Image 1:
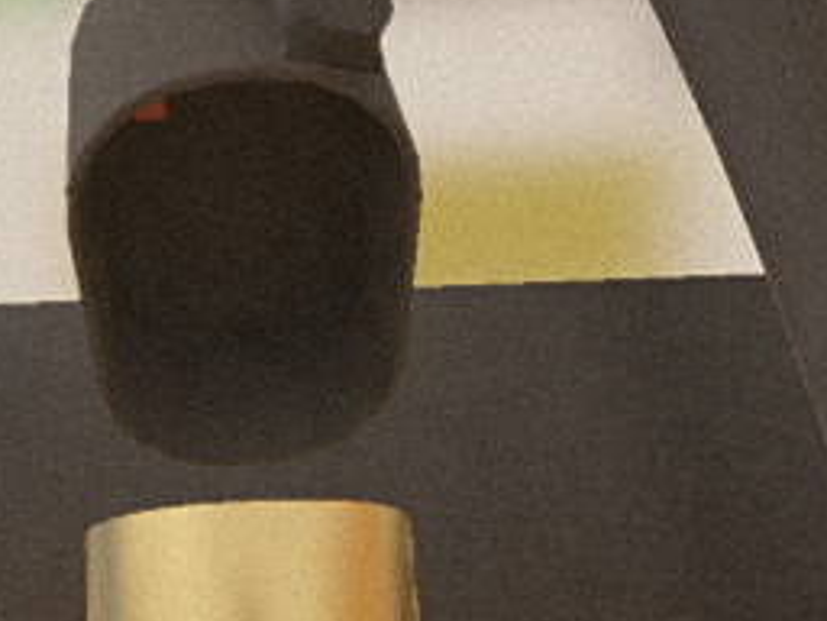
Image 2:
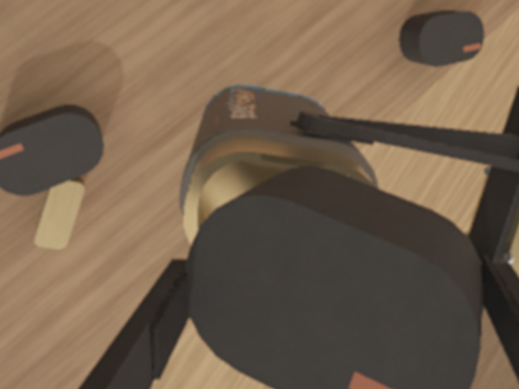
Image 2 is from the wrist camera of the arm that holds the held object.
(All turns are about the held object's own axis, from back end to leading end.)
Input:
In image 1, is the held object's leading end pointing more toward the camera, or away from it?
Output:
toward

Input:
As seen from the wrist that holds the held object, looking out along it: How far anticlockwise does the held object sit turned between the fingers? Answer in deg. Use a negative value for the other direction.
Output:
-17

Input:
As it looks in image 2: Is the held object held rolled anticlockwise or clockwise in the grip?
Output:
clockwise
